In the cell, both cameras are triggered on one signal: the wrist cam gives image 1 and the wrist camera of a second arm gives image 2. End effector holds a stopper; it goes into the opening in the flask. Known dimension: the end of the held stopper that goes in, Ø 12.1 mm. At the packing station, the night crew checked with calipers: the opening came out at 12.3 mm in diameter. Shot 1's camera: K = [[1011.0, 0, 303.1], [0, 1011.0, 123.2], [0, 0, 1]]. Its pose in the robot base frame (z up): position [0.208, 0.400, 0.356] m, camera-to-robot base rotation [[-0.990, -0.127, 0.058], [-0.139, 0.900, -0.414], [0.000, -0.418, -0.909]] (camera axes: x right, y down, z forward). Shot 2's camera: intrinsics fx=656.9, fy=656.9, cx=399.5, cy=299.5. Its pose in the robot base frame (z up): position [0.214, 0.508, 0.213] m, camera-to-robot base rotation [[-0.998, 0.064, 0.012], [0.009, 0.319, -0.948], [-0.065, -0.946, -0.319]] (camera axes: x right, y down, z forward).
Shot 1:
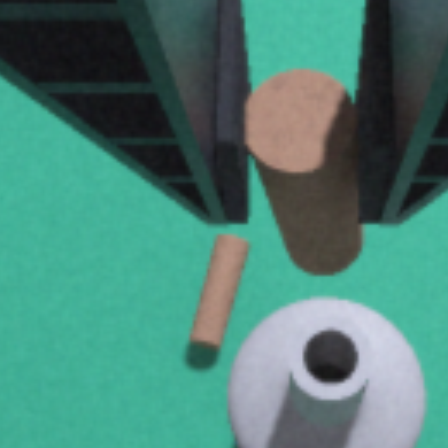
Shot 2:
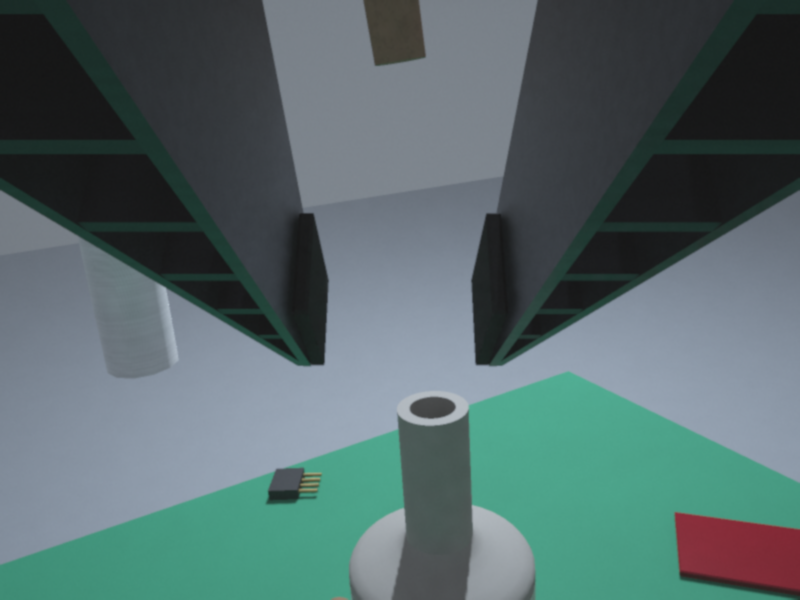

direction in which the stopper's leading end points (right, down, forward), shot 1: [0.09, 0.45, 0.89]
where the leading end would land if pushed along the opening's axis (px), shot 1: (316, 360)
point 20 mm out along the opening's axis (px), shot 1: (333, 336)
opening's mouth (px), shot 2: (432, 407)
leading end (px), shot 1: (324, 238)
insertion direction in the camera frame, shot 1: [0.00, 0.42, 0.91]
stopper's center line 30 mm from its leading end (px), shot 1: (305, 151)
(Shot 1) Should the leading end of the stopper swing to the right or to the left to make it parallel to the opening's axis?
left
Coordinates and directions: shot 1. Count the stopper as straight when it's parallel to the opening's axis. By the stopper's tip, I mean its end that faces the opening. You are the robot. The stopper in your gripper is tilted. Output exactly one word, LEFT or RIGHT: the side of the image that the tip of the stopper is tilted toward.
RIGHT
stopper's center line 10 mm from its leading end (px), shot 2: (393, 12)
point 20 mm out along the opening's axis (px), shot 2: (428, 336)
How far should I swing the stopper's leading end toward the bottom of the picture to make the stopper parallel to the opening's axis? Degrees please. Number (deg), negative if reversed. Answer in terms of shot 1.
-2
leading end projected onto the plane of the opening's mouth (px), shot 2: (421, 410)
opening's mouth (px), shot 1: (330, 356)
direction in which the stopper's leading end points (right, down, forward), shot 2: [0.16, 0.94, 0.30]
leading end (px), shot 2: (400, 61)
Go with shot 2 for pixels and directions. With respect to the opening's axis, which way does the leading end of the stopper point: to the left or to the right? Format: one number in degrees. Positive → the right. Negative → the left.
5
